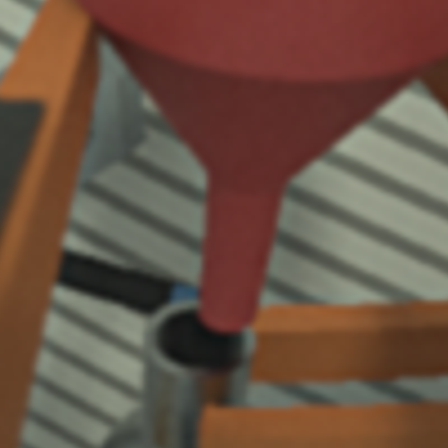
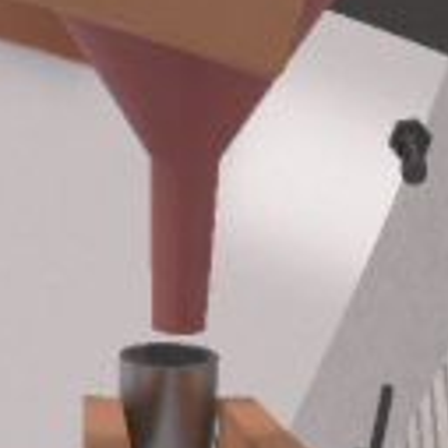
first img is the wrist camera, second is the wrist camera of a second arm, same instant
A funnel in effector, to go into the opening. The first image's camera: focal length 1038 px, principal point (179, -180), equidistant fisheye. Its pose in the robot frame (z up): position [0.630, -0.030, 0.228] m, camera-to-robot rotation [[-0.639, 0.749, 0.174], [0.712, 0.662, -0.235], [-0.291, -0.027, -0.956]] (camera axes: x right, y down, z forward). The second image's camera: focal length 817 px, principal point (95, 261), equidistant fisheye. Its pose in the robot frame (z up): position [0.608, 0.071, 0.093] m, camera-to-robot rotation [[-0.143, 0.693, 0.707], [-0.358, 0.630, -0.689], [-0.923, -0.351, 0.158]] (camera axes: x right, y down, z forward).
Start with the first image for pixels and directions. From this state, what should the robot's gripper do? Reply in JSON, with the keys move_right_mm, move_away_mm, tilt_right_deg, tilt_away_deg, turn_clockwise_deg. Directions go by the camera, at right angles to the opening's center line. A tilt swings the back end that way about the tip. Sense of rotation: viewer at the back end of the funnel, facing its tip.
{"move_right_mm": -3.5, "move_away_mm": -0.8, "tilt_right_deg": -1, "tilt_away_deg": 0, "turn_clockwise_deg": 0}
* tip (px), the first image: (227, 311)
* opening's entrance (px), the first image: (199, 338)
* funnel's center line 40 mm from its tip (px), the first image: (260, 72)
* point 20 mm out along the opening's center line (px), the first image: (209, 234)
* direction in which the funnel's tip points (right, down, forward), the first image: [-0.07, 0.95, 0.31]
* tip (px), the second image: (178, 327)
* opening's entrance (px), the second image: (169, 354)
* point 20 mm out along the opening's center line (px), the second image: (173, 227)
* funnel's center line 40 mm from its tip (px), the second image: (187, 57)
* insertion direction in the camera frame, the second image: [-0.02, 0.99, 0.16]
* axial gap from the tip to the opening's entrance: 5.2 mm
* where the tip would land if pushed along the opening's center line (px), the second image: (176, 361)
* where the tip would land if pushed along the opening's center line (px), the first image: (224, 336)

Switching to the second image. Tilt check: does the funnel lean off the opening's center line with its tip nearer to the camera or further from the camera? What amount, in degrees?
further, 1.3°
